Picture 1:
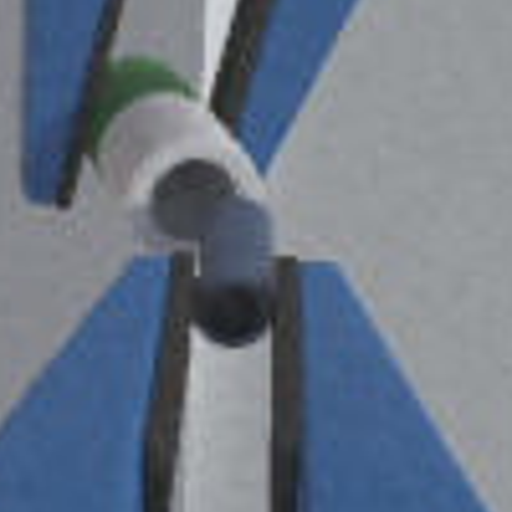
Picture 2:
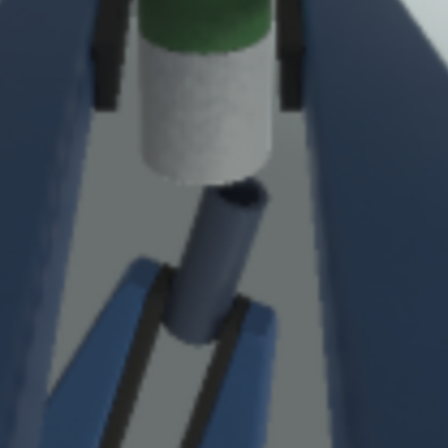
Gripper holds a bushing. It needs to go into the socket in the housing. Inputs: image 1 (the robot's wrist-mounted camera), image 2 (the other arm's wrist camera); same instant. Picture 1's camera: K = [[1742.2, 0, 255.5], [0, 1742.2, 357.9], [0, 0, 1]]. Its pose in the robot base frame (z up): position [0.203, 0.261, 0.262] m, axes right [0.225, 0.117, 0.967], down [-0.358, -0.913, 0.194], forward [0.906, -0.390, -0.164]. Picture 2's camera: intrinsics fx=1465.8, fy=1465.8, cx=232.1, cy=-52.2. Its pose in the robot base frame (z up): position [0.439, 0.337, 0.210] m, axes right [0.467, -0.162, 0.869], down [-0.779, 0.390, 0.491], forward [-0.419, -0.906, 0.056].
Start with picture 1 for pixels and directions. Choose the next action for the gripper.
Swing the bushing's tail end 16 deg right, pivoting on its tip. Move the bushing 3 mm left and 1 mm up in the image. Then push it straight in.
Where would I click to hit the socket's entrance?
(195, 203)
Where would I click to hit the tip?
(238, 230)
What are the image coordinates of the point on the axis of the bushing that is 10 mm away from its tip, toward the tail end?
(235, 271)
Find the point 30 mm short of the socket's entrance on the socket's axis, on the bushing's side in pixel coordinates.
(280, 326)
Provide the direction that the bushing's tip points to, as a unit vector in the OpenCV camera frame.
[0.02, -0.43, 0.90]
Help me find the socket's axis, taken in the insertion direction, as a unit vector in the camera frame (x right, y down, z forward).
[-0.26, -0.41, 0.88]
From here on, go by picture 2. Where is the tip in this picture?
(237, 190)
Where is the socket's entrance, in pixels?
(205, 152)
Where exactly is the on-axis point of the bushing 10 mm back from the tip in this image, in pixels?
(212, 262)
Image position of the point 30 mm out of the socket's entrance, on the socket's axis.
(207, 385)
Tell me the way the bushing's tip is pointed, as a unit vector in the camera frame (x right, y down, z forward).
[0.26, -0.85, -0.46]
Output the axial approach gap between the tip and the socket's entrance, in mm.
5
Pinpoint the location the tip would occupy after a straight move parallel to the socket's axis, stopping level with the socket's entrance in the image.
(237, 150)
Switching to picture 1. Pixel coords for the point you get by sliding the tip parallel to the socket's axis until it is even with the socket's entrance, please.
(226, 213)
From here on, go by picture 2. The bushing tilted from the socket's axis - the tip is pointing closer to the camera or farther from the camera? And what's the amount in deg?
5 deg closer
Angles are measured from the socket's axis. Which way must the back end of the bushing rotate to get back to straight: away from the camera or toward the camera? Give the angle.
Toward the camera, 5°
